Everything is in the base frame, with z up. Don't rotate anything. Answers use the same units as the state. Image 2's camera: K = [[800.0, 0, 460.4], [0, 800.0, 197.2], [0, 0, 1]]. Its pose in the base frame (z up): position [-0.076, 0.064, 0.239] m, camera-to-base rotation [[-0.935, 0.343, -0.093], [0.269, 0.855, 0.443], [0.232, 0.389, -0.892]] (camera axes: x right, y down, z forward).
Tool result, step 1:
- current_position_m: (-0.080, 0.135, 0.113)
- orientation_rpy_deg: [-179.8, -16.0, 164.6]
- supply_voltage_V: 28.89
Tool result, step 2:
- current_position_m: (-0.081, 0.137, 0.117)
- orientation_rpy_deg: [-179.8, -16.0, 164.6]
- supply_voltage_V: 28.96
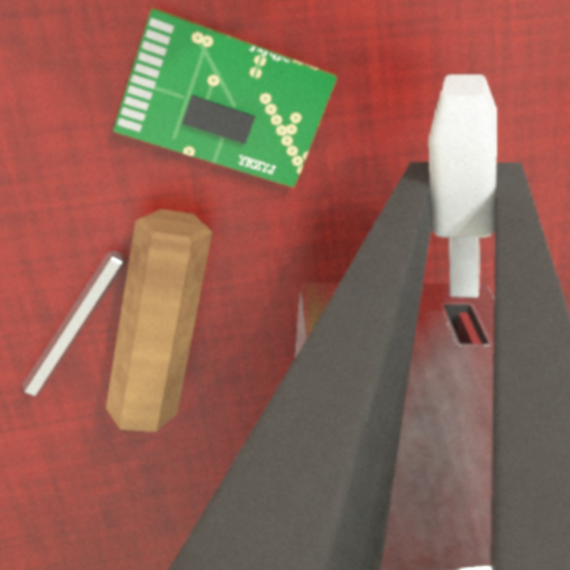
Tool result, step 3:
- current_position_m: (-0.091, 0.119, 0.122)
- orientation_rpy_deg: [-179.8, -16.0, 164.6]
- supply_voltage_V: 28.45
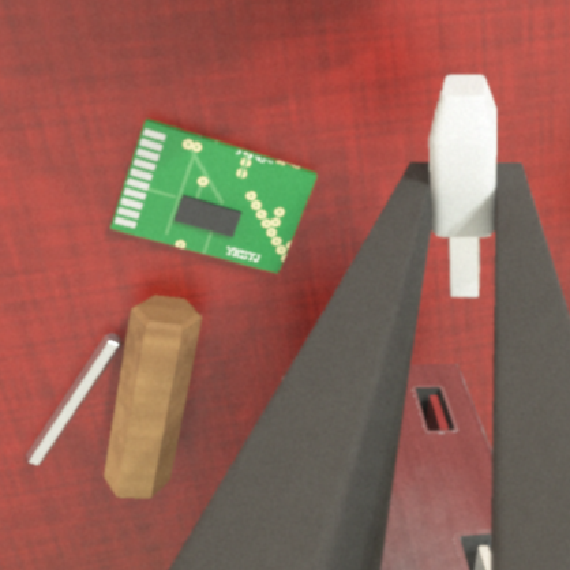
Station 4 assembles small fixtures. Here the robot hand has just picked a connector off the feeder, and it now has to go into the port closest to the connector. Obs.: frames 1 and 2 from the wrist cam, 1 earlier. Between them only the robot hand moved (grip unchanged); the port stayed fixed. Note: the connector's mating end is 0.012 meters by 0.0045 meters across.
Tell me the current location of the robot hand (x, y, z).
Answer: (-0.091, 0.119, 0.122)

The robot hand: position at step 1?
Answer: (-0.080, 0.135, 0.113)

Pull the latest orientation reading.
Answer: [-179.8, -16.0, 164.6]
